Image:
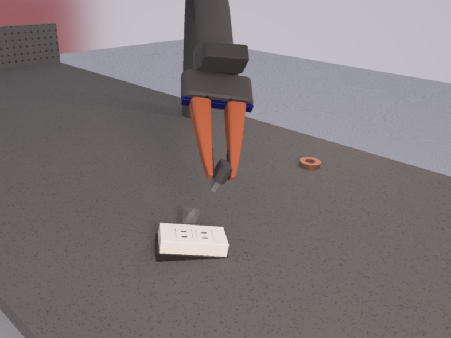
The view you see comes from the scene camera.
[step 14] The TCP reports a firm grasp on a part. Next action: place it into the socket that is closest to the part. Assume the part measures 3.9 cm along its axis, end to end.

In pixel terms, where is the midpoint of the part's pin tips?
[212, 189]
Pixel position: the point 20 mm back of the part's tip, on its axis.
[219, 176]
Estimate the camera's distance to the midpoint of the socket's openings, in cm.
58.8 cm
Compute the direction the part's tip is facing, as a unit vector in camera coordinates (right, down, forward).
[-0.46, 0.83, 0.31]
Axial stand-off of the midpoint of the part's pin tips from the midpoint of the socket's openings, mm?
68 mm
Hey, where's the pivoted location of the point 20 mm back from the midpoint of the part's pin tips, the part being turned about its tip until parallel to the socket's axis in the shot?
[214, 175]
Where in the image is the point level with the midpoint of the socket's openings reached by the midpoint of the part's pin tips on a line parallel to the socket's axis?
[204, 233]
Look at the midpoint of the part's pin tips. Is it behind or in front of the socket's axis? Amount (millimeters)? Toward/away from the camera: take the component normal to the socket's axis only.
Unclear from this view: somewhere between 3 mm in front and 8 mm behind. I'd look again from closer, or from another side.
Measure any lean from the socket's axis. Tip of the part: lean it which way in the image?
Right
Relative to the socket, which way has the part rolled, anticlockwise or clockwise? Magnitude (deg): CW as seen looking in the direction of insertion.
Can't tell exactly from this view: probably between 19° clockwise and 22° anticlockwise. I'd look again from closer, or from another side.
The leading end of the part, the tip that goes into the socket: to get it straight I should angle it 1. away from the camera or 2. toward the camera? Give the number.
1
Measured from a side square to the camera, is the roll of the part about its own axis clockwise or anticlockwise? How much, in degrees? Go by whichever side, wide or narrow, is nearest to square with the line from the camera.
Hard to tell from this view: probably between 3° anticlockwise and 44° anticlockwise. A closer look or another angle would help.
